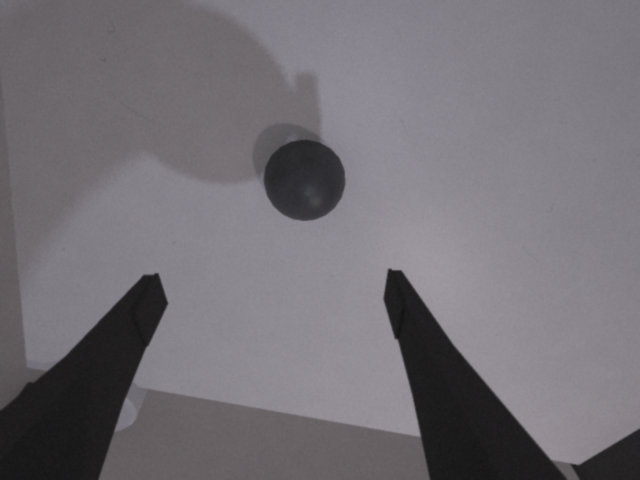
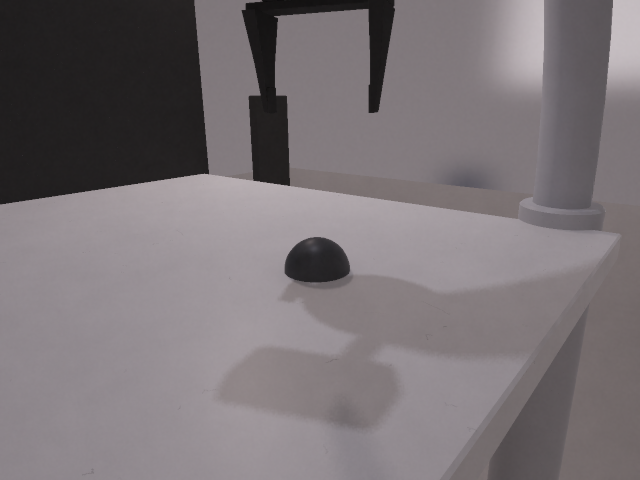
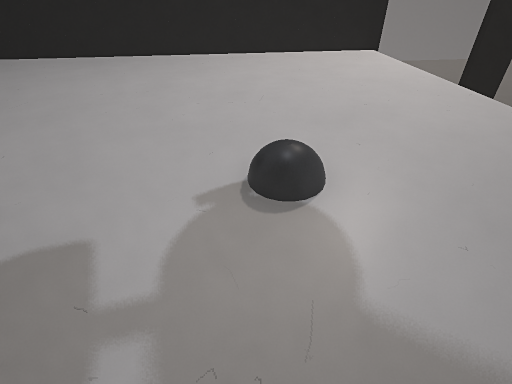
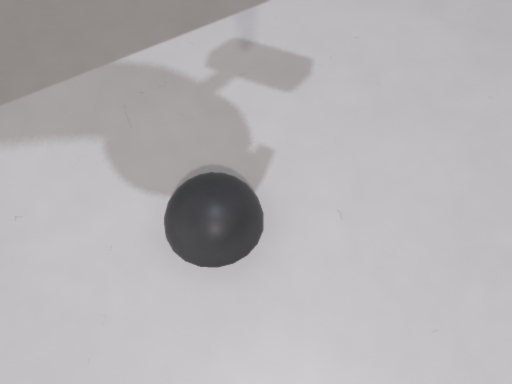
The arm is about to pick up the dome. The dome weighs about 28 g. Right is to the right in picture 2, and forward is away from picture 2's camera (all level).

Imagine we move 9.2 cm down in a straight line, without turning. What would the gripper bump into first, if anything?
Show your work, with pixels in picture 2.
Path of the gripper's tip: [320, 112] to [321, 233]
Height above the table: 13.0 cm to 3.8 cm
Nothing is in the way.
Answer: Nothing
